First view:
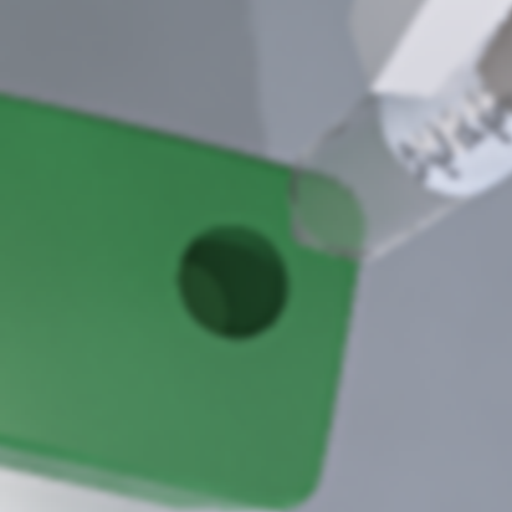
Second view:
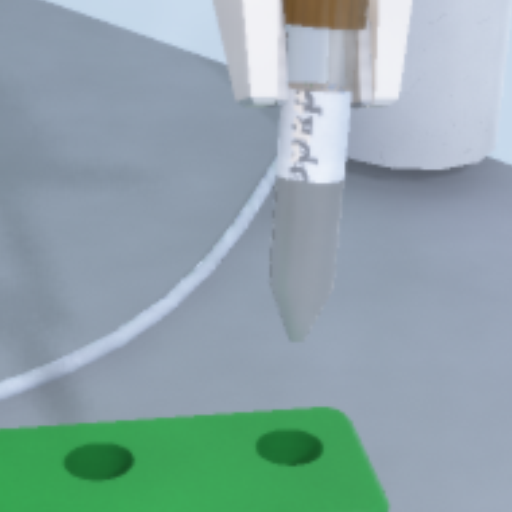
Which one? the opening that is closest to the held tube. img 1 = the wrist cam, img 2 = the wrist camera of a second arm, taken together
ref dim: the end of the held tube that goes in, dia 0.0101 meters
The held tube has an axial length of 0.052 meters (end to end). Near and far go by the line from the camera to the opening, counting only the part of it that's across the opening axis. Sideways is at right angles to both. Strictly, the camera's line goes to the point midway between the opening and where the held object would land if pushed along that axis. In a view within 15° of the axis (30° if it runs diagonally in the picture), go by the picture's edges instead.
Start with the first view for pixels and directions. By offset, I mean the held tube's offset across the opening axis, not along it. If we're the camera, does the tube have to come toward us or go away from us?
toward us
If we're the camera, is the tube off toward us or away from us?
away from us
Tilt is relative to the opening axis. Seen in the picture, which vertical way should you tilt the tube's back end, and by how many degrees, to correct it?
Down, 4°
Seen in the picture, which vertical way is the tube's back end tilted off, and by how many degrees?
Up, 4°
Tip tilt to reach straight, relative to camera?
9° away from the camera.
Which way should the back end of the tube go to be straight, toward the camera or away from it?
Toward the camera, by 9°.
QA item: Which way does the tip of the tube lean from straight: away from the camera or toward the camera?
The tip leans 9° toward the camera.
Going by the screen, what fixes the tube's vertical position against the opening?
Bring it lower
